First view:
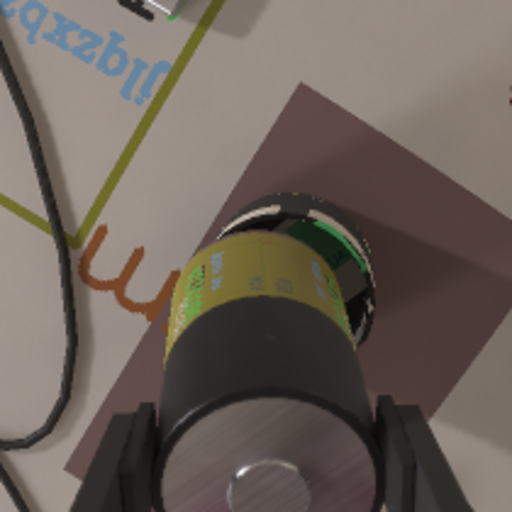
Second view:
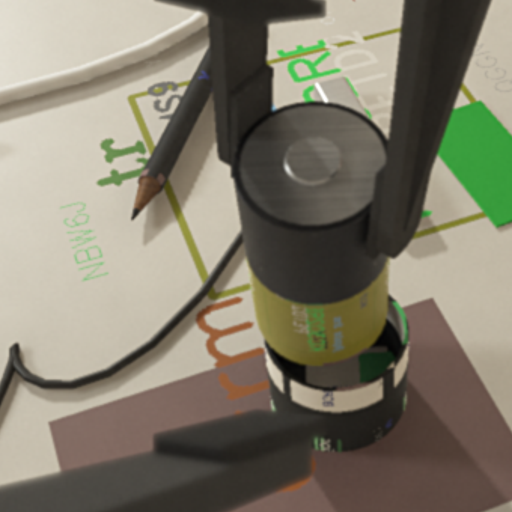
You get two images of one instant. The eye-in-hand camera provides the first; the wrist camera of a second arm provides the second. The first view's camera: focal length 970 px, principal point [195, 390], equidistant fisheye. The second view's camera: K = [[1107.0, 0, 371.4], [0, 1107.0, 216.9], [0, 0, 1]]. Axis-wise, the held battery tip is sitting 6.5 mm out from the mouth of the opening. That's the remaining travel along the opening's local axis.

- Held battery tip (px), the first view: [257, 310]
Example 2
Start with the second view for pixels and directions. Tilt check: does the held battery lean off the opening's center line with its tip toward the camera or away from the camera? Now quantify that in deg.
11.1° away
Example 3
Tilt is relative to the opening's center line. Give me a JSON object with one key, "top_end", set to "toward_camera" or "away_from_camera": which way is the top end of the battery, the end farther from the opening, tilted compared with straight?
{"top_end": "toward_camera"}
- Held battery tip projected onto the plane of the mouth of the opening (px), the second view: [322, 322]
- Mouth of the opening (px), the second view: [336, 331]
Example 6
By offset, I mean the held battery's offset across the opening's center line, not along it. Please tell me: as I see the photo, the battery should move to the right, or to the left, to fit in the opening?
To the right
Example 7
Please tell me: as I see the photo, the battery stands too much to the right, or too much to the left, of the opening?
Too much to the left
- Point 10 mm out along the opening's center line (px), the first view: [279, 316]
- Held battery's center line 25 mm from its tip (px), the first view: [261, 370]
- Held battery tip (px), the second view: [321, 306]
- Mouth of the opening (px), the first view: [283, 302]
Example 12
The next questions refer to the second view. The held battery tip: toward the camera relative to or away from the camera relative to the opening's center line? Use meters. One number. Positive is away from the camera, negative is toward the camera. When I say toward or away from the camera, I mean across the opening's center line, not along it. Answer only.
0.0031
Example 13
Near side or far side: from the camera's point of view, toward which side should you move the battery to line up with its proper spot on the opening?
Near side
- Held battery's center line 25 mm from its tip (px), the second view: [318, 254]
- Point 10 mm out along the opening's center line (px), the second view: [335, 306]
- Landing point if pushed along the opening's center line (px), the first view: [260, 301]
